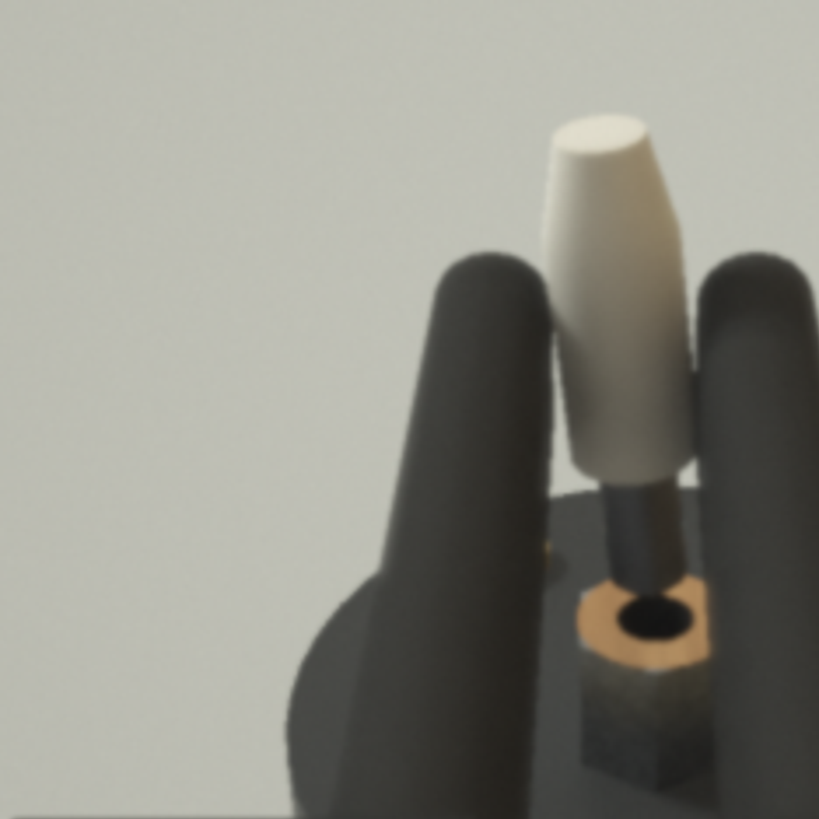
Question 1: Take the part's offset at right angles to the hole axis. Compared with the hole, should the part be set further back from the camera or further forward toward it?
Further back

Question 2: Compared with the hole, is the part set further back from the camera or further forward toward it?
Further forward

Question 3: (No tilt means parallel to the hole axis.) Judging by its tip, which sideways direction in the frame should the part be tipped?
Left

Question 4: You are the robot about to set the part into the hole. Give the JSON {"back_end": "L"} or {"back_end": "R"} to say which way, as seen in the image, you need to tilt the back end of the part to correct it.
{"back_end": "R"}

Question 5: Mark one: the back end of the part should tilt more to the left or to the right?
right
